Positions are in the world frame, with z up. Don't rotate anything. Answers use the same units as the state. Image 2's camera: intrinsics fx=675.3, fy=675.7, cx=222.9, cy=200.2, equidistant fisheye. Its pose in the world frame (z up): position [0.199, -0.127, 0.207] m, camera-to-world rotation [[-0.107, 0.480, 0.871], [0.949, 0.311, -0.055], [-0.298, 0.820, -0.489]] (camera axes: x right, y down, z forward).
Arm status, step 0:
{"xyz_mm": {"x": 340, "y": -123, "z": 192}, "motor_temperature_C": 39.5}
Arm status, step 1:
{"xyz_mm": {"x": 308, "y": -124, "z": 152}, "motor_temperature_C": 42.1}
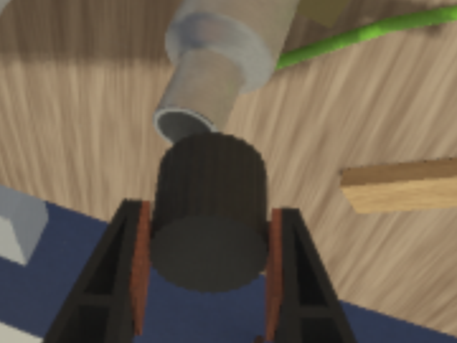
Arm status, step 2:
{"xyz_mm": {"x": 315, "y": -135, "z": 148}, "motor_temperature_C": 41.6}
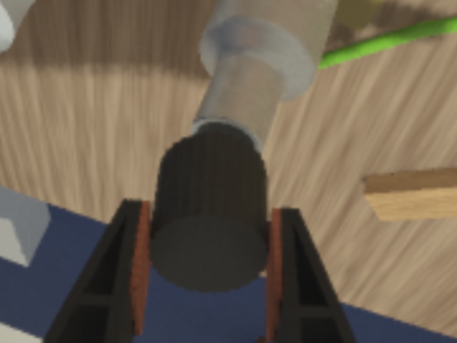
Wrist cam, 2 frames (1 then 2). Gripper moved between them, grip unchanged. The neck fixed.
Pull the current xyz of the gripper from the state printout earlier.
{"x": 315, "y": -135, "z": 148}
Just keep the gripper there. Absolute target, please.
{"x": 315, "y": -135, "z": 148}
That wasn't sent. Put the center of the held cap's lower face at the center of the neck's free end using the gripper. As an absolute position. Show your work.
Now at {"x": 315, "y": -135, "z": 148}
Move by {"x": 1, "y": 0, "z": -9}
x: 315 + 1 = 316
y: -135 + 0 = -135
z: 148 - 9 = 139
Answer: {"x": 316, "y": -135, "z": 139}
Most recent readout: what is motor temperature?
41.6 C
